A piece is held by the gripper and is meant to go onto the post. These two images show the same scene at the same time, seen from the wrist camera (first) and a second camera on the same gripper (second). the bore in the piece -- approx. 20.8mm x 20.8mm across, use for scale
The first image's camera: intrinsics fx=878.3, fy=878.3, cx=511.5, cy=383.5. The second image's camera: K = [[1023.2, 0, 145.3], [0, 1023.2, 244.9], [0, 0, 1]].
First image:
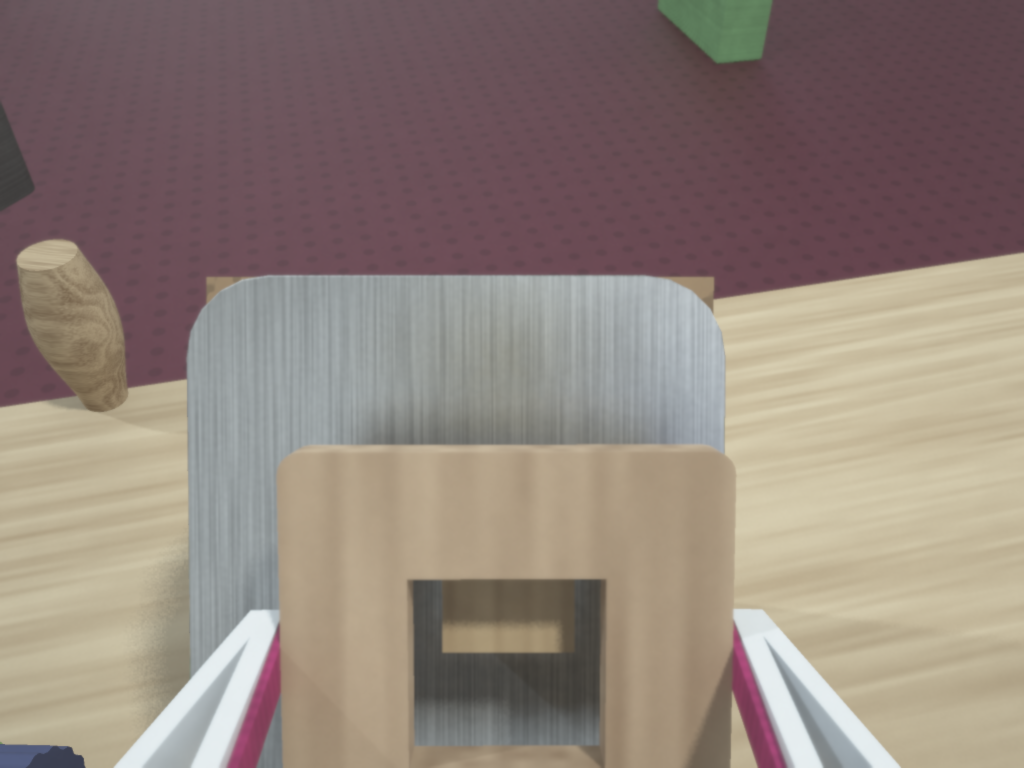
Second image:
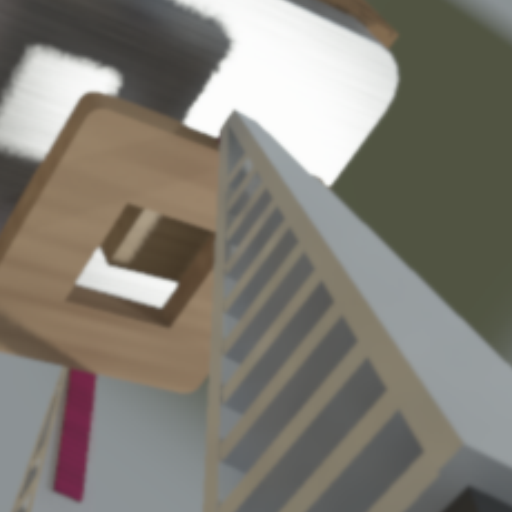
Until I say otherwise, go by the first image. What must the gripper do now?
Swing the piece's back end 3 degrees to the near side, pivoting on its leading end. Shift the piece 0.007 m to the near side. Then push it straight on.
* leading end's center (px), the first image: (506, 655)
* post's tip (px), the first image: (508, 586)
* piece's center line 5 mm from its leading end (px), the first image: (507, 673)
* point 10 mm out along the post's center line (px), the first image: (508, 611)
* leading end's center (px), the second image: (141, 248)
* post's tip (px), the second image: (165, 242)
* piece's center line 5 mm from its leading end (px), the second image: (148, 267)
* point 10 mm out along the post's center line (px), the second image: (184, 281)
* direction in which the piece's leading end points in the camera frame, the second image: [-0.25, -0.62, 0.74]
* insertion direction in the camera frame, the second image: [-0.30, -0.63, 0.71]
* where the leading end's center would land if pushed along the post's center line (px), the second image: (134, 233)
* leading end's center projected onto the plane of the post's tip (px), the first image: (506, 644)
